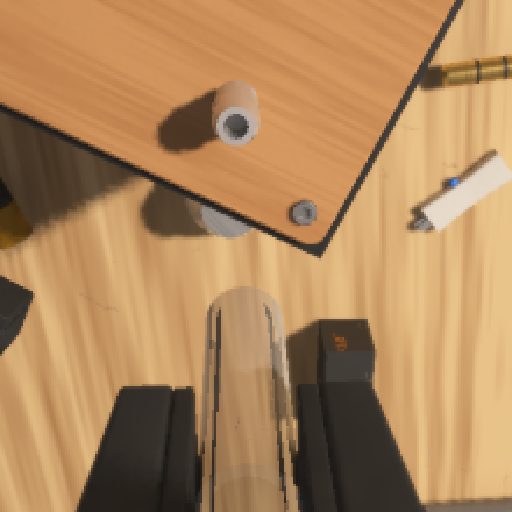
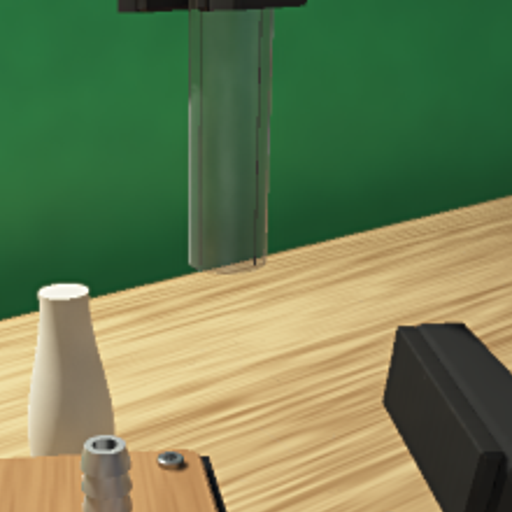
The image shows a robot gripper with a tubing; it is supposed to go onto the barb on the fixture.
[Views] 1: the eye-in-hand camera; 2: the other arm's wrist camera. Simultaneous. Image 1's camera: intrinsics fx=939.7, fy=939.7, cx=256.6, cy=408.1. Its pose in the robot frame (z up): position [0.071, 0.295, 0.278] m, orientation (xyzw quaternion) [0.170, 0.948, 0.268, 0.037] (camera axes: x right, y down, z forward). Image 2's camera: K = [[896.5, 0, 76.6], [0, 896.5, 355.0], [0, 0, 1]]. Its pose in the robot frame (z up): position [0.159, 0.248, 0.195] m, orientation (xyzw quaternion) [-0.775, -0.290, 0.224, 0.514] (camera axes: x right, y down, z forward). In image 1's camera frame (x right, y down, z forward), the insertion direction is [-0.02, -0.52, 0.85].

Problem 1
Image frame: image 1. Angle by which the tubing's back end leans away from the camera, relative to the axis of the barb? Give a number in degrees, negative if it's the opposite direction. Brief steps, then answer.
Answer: Leading end at x=244, y=320
30 mm back along its center line: x=247, y=437
If it were straight, that would be at x=247, y=437
The difference has a component of 0.0 px away from the camera
At about 7.44 px/mm, that's 0.0 / 7.44 = 0.0 mm
Its back end leans asin(0.0 / 30) = 0° that way
Answer: 0
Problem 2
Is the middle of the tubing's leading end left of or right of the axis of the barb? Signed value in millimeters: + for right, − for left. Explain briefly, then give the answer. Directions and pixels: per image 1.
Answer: Leading end at x=244, y=320, barb at x=236, y=126
Gap along the axis ≈ 22.3 mm
Pushed straight on, it lands at x=242, y=259
Its miss has a component of 4.6 px right
Scale that way ≈ 6.48 px/mm
Offset = 4.6 / 6.48 = 0.7 mm
Answer: 0.7
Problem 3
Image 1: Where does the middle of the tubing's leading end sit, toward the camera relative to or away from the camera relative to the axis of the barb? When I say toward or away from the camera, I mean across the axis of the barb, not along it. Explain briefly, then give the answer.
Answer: Image 1: leading end at x=244, y=320, barb at x=236, y=126
Image 2: leading end at x=227, y=264, barb at x=104, y=444
Let g be the gap along the axis, d the offset away from image 1's camera, and s the offset to the right in image 1
s ≈ 0.7 mm
In image 1 it looks 26.0 mm out along the axis: 0.25 g + 0.97 d - 0.01 s = 26.0
In image 2 it looks 24.6 mm out along the axis: 0.89 g + 0.22 d + 0.41 s = 24.6
Solving: g = 22.1 mm, d = 21.1 mm
Answer: Away
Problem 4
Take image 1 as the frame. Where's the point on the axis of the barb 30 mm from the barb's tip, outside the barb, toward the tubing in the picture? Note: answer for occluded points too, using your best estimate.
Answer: x=236, y=192
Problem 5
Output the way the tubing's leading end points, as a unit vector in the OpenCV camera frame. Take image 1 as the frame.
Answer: [-0.02, -0.52, 0.85]
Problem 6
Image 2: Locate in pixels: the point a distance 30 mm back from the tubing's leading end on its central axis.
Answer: x=230, y=38
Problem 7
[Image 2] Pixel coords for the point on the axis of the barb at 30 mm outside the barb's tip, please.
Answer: x=96, y=234
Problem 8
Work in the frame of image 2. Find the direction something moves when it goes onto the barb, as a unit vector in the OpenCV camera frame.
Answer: [0.05, 0.93, 0.37]
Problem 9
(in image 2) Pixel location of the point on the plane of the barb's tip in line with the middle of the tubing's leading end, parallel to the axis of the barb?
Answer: x=225, y=407
